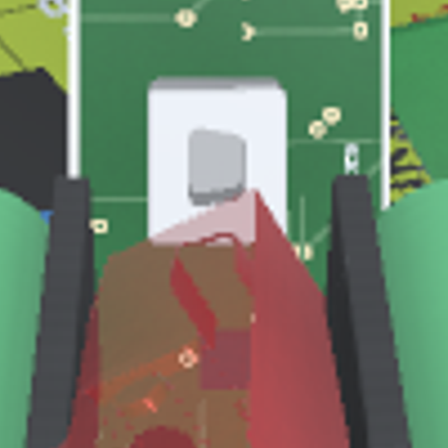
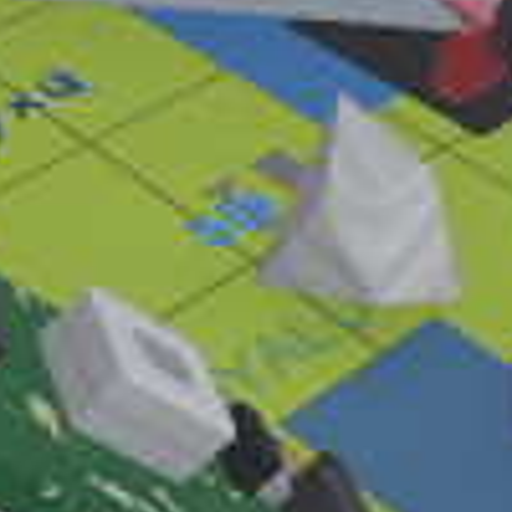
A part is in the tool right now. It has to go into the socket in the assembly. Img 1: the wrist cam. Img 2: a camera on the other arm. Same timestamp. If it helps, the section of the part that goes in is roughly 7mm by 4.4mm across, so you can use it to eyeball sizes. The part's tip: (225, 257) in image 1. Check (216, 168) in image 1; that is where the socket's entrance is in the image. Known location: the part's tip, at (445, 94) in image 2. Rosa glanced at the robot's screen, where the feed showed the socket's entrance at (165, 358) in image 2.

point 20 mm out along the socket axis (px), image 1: (221, 212)
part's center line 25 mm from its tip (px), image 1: (211, 412)
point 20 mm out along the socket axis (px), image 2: (318, 213)
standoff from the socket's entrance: 35.7 mm
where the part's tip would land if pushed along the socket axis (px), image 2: (165, 358)
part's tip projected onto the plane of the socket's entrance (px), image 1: (216, 167)
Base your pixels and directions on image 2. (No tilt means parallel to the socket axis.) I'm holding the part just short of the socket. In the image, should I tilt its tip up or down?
Up
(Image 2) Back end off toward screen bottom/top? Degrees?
Toward screen top, 8°
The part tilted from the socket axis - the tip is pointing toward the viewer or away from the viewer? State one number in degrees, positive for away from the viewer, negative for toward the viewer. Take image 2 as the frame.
+3
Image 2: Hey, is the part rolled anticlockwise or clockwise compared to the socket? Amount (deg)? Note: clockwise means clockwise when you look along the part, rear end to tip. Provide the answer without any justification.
anticlockwise, 29°
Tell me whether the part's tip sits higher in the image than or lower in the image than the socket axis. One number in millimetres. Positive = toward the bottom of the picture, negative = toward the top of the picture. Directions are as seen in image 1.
0.0
